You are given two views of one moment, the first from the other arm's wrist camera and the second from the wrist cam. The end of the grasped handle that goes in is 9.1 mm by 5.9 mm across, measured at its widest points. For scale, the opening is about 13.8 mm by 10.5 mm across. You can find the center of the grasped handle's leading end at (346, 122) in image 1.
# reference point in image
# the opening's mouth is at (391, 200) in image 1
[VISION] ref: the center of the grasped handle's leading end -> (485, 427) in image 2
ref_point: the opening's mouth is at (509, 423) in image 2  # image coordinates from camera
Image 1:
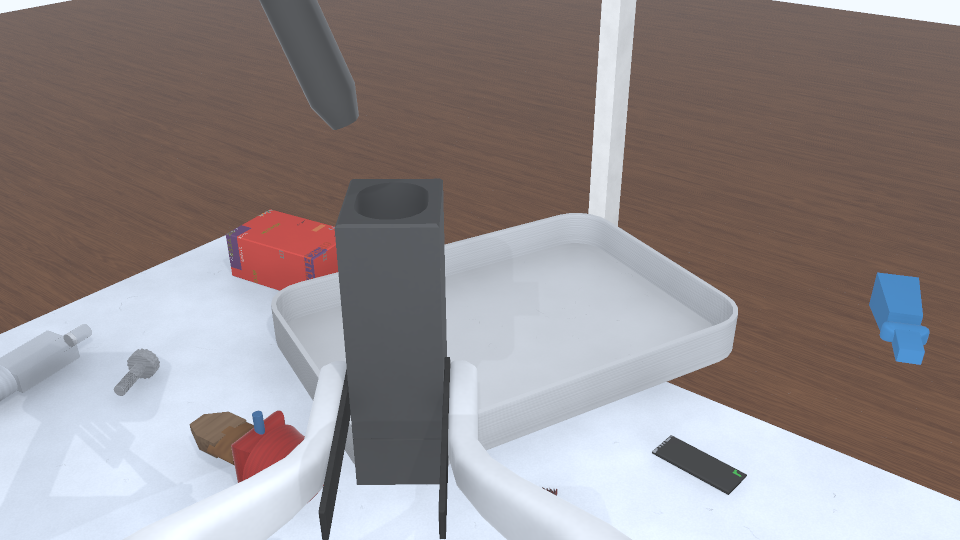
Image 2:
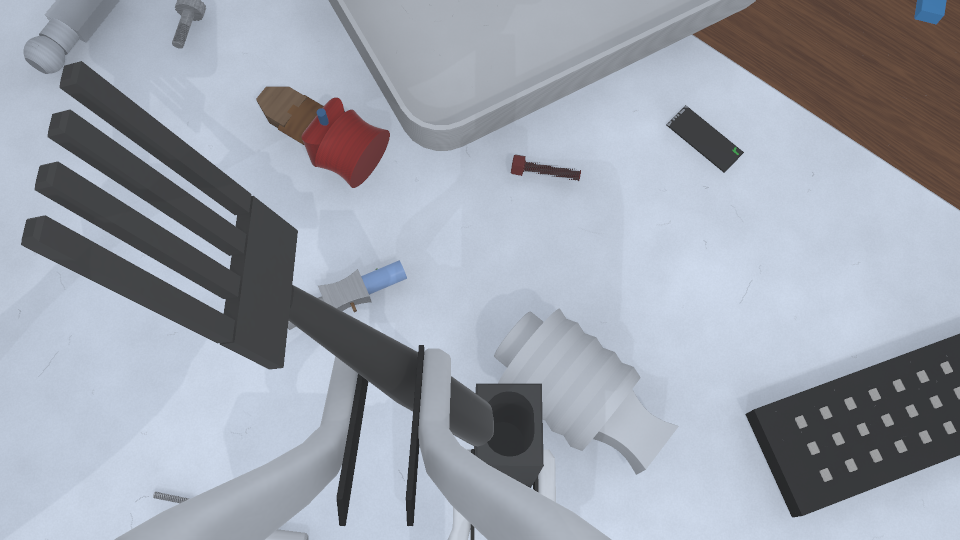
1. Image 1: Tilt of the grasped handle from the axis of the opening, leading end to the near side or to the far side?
near side

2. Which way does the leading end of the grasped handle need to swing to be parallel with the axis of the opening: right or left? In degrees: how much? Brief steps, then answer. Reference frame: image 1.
Leading end at (346, 122)
10 mm back along its center line: (313, 52)
If it were straight, that would be at (340, 47)
The difference has a component of 27.9 px left
At about 7.82 px/mm, that's 27.9 / 7.82 = 3.6 mm
Its rear end leans asin(3.6 / 10) = 21° that way, so its leading end points right
Final answer: left, 21°

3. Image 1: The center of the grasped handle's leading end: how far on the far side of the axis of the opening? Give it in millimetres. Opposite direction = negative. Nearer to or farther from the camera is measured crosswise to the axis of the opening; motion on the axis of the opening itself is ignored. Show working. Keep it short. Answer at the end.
Leading end at (346, 122), opening at (391, 200)
Gap along the axis ≈ 12.6 mm
Pushed straight in, it lands at (352, 208)
Its miss has a component of 6.7 px to the near side
Scale that way ≈ 2.74 px/mm
Offset = 6.7 / 2.74 = 2.4 mm
Final answer: -2.4
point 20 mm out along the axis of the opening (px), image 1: (384, 61)
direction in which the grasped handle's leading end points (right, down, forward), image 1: [0.37, 0.85, 0.38]
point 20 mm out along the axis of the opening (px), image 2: (514, 403)
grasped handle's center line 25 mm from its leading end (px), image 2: (434, 394)
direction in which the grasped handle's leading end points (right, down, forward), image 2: [0.35, 0.38, 0.86]
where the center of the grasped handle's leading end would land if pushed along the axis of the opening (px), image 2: (484, 438)
